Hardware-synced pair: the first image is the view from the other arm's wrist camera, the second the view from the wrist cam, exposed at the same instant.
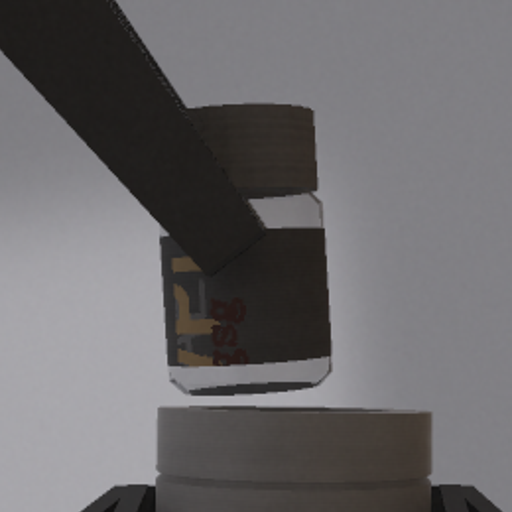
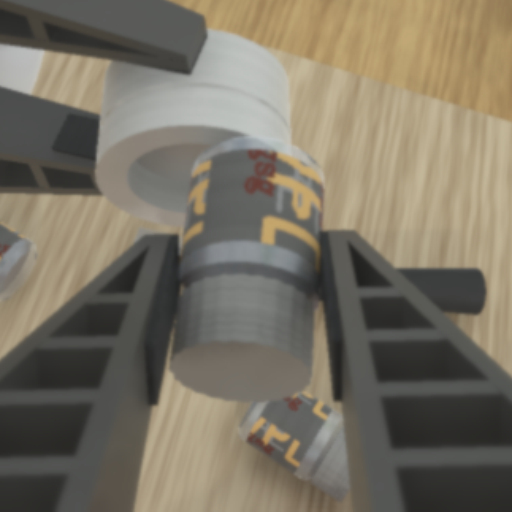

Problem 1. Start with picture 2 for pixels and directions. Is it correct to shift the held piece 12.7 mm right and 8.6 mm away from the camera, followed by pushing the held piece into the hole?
Not yet. That move goes the wrong way. Swing the held piece's rear end 5° right and 4° away from the camera, pivoting on its leading end. Move the held piece 12.7 mm left and 8.6 mm away from the camera. Then slide it straight in.
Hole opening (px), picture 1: (295, 409)
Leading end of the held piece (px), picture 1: (252, 388)
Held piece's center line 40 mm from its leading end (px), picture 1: (236, 127)
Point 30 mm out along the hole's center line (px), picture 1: (299, 200)
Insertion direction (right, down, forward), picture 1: [-0.02, 1.00, -0.04]
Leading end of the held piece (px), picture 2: (259, 170)
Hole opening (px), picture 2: (194, 180)
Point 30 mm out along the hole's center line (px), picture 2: (189, 320)
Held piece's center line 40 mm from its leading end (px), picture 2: (241, 363)
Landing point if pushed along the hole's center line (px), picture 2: (259, 157)
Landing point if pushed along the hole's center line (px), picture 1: (251, 406)
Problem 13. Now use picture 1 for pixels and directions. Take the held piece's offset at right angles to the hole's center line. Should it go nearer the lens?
Yes
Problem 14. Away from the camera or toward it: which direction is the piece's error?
Away from the camera.
